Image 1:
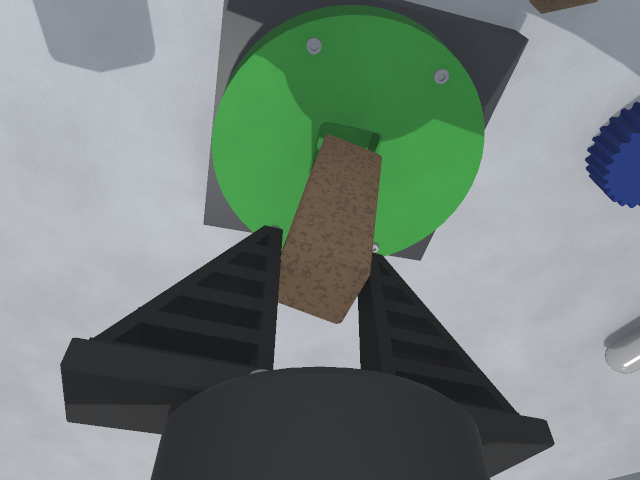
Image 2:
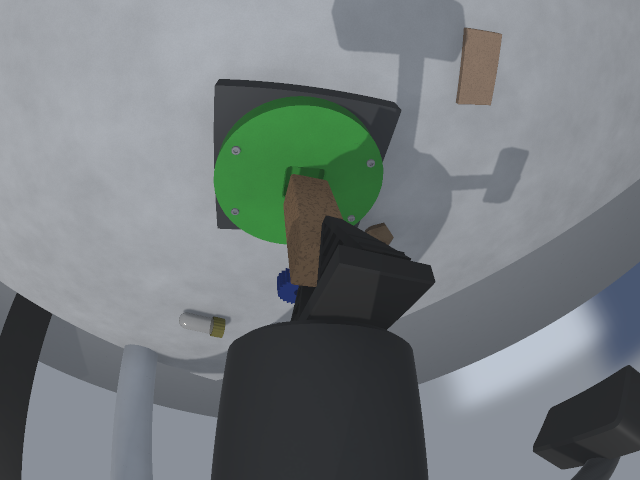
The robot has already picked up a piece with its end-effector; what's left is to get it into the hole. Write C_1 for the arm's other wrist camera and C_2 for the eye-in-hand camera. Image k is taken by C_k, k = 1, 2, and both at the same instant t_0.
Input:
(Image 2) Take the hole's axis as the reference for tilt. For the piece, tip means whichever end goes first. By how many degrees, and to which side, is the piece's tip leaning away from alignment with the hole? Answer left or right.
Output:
2 degrees, left
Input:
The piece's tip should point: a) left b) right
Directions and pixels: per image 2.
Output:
b
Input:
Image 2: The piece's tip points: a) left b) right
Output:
a
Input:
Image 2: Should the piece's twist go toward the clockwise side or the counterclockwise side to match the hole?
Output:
counterclockwise
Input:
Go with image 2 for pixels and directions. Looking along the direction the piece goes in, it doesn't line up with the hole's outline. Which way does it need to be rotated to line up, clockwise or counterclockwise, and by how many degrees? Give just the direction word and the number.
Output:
counterclockwise 6
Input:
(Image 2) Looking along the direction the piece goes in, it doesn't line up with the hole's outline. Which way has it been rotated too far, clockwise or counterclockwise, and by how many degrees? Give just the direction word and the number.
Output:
clockwise 6
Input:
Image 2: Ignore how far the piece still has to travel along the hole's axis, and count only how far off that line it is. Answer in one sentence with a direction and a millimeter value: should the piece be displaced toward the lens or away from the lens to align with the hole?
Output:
It should be displaced 1.1 mm away from the lens.
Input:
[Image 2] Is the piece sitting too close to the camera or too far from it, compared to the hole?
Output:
Too close
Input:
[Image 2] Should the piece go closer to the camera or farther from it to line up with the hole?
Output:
Farther
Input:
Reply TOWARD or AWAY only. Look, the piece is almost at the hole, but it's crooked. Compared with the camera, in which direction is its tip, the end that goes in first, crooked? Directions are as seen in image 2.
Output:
AWAY
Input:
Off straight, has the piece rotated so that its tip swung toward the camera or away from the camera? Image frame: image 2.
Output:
Away from the camera
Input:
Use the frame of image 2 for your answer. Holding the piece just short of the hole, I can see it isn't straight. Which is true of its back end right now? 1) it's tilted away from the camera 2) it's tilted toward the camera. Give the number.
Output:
2
